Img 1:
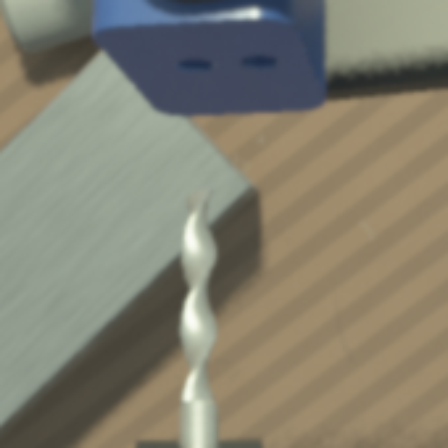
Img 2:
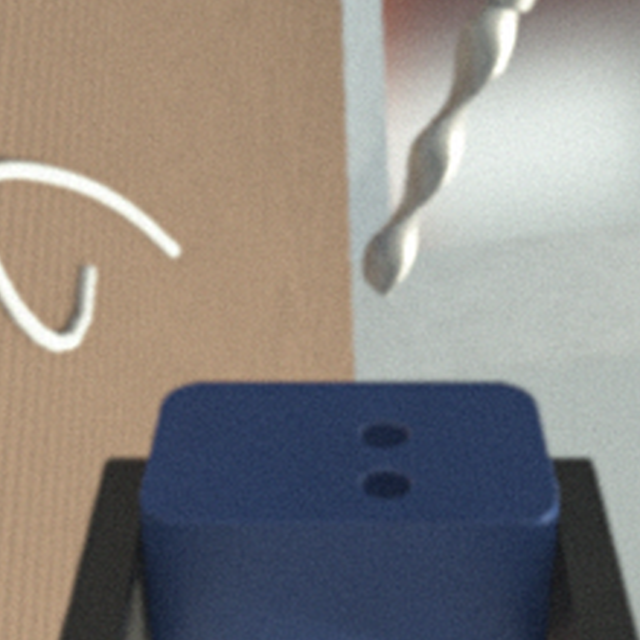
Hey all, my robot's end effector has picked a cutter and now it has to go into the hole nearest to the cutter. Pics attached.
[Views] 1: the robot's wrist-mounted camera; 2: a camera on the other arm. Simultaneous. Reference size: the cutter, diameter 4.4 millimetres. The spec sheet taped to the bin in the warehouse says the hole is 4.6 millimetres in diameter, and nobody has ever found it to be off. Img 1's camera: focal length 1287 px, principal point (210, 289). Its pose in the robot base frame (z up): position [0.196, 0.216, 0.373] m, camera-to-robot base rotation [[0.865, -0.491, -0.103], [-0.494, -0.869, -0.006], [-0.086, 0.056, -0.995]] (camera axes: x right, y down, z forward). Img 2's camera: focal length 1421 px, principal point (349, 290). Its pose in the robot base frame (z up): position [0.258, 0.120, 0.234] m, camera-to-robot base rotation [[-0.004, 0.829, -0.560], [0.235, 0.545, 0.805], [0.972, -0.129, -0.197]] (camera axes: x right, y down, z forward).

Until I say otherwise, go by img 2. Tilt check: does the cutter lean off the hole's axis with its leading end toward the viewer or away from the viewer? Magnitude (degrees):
Away, 5°

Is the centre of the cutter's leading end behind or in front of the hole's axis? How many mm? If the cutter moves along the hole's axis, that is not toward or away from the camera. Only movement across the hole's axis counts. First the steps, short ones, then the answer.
Img 2: leading end at (375, 282), hole at (384, 433)
Img 1: leading end at (199, 195), hole at (195, 66)
Let g be the gap along the axis, d the offset away from img 2's camera, and s the offset to the right in img 2
s ≈ -1.0 mm
In img 2 it looks 13.7 mm out along the axis: 0.84 g + 0.54 d = 13.7
In img 1 it looks 0.8 mm across the axis (right is positive): -0.98 d - 0.2 s = 0.8
Solving: g = 16.7 mm, d = -0.6 mm
So: In front, 0.6 mm

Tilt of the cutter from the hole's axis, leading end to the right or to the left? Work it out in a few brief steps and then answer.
Leading end at (375, 282)
20 mm back along its center line: (460, 96)
If it were straight, that would be at (377, 74)
The difference has a component of 83.1 px to the right
At about 11.75 px/mm, that's 83.1 / 11.75 = 7.1 mm
Its tail end leans asin(7.1 / 20) = 21° that way, so its leading end points to the left
So: Left

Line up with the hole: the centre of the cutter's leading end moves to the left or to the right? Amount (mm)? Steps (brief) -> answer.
Leading end at (375, 282), hole at (384, 433)
Gap along the axis ≈ 16.7 mm
Pushed straight in, it lands at (373, 436)
Its miss has a component of 10.6 px to the left
Scale that way ≈ 10.26 px/mm
Offset = 10.6 / 10.26 = 1.0 mm
So: Right, 1.0 mm
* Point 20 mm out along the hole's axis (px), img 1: (192, 219)
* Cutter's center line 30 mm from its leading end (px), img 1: (199, 412)
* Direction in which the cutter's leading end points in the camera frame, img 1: [0.00, -0.87, 0.50]
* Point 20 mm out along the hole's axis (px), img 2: (386, 248)
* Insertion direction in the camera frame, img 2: [0.00, 0.89, 0.46]
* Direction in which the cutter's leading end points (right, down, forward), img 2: [-0.35, 0.79, 0.51]
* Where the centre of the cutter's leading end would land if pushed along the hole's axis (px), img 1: (201, 68)
